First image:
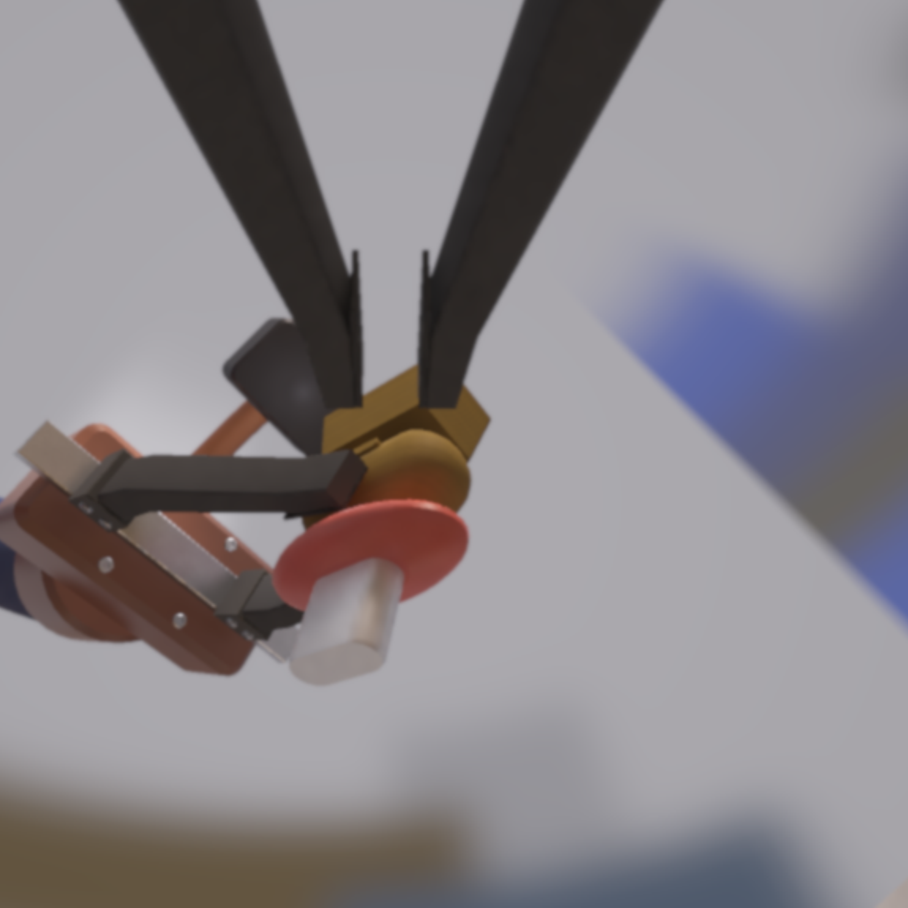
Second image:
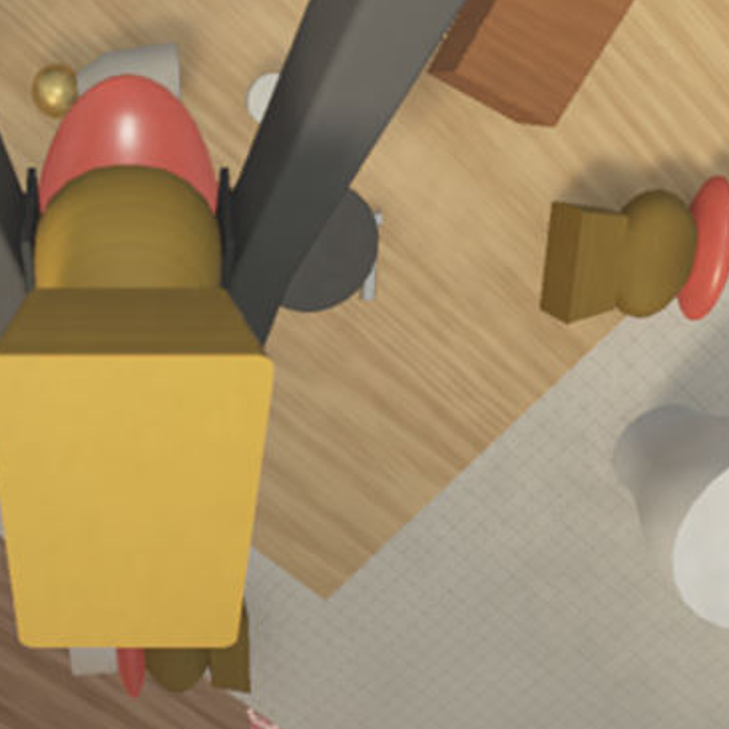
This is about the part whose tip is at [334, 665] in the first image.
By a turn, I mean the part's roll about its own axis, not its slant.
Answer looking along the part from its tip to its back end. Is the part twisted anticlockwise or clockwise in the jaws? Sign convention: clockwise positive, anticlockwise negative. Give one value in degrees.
0
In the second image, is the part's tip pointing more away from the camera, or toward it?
Away
